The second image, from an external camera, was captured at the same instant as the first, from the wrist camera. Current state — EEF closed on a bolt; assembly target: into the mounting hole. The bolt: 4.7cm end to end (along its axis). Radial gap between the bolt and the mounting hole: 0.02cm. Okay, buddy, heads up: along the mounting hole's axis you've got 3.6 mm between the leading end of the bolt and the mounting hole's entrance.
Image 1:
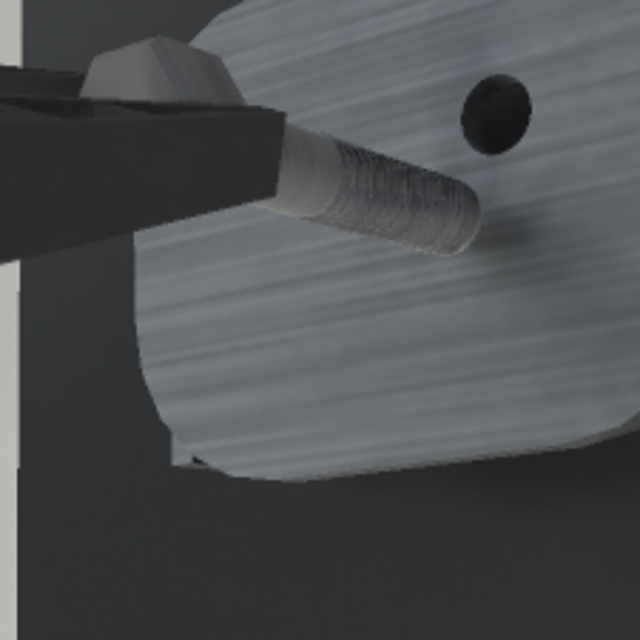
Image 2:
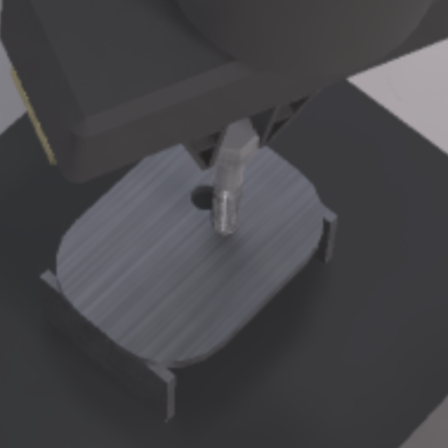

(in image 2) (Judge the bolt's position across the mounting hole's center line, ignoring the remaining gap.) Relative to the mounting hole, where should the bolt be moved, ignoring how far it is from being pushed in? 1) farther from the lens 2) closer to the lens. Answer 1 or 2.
1

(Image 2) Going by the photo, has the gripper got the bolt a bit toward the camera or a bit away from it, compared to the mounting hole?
A bit toward the camera, 9.8 mm.

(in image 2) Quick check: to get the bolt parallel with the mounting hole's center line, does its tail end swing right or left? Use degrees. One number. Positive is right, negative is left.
0
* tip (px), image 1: x=449, y=218
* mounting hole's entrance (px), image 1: x=495, y=114
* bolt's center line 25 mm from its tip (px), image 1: x=293, y=170
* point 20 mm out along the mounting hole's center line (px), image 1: x=379, y=68
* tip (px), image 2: x=224, y=222
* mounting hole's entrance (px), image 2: x=205, y=197
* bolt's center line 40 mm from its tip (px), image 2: x=230, y=145
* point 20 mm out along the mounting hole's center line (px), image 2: x=207, y=159
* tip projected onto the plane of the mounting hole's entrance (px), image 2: x=224, y=229
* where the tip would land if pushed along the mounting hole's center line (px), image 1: x=469, y=224
